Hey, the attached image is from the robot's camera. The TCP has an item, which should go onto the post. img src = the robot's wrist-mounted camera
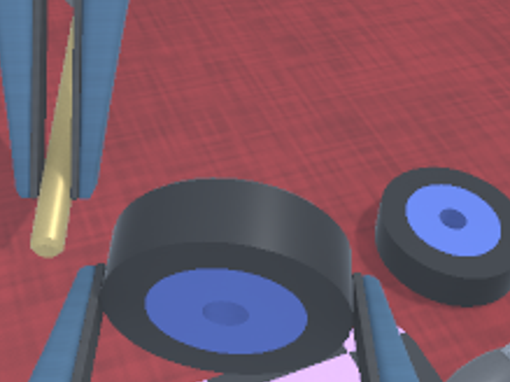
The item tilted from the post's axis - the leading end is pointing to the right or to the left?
Right
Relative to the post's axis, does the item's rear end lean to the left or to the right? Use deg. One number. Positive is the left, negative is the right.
4
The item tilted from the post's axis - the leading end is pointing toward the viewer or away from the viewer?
Away
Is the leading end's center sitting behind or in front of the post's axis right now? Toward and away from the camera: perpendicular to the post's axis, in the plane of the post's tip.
In front
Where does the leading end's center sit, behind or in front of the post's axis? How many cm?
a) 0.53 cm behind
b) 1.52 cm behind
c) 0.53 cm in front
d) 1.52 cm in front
d
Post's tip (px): (46, 251)
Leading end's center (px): (231, 246)
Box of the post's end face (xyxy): [34, 245, 58, 257]
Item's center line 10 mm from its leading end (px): (225, 311)
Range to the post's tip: 16.4 cm
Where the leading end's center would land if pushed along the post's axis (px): (231, 215)
